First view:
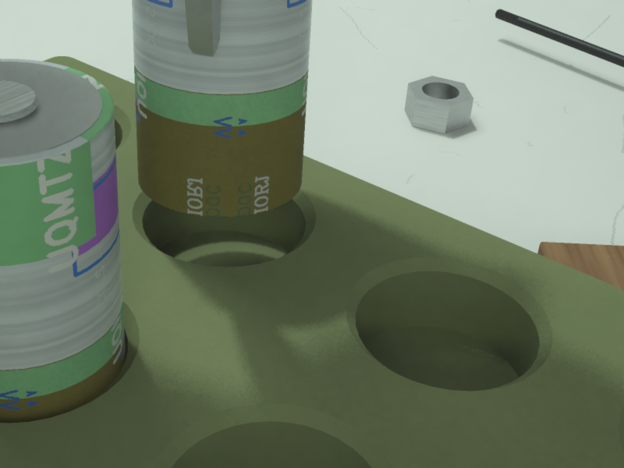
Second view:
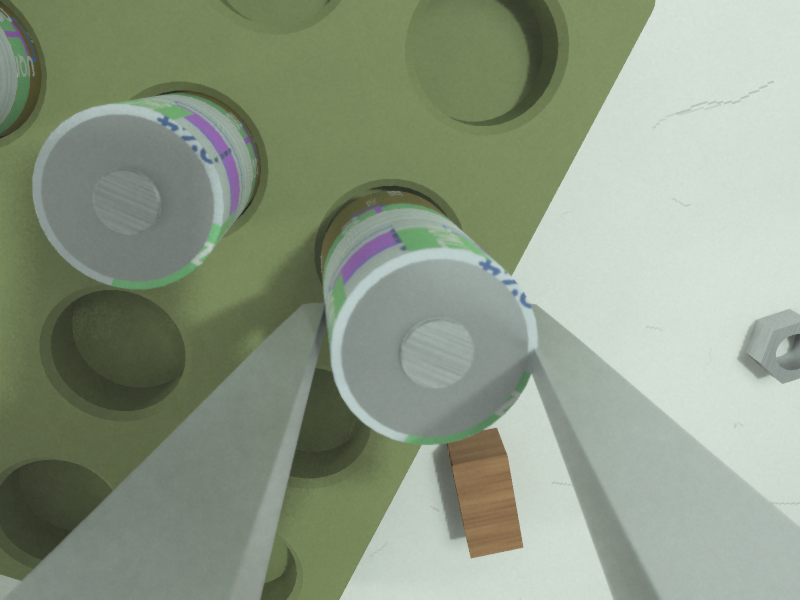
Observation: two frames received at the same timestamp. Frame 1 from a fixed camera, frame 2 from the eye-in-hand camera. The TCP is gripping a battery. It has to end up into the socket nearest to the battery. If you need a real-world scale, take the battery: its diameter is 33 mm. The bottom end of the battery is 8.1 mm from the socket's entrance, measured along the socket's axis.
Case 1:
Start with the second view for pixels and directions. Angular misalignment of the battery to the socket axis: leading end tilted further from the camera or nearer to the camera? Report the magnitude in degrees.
1° further
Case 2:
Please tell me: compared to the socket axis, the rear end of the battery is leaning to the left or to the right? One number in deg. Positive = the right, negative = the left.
5
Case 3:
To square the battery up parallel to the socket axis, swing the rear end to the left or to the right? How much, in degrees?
5° left
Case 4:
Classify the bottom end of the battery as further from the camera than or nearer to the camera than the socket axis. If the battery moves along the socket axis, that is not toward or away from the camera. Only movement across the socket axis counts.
Nearer
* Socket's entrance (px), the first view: x=224, y=212
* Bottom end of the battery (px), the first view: x=220, y=179
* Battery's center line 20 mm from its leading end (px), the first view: x=221, y=86
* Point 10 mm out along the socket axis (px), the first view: x=226, y=170
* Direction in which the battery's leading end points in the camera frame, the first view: [-0.06, 0.86, 0.50]
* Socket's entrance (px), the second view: x=390, y=254
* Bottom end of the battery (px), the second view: x=390, y=259
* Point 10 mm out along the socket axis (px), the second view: x=392, y=265
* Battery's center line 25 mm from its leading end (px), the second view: x=404, y=288
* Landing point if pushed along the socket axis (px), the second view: x=388, y=251
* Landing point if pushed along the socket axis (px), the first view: x=219, y=212
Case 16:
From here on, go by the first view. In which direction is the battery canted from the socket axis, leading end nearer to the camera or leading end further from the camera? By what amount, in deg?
5° nearer
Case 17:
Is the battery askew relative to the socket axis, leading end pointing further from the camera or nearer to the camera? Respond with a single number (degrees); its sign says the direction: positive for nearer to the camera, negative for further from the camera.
5
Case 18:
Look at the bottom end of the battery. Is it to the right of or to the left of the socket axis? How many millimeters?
1.1 mm left
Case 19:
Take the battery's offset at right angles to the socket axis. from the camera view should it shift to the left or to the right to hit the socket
to the right
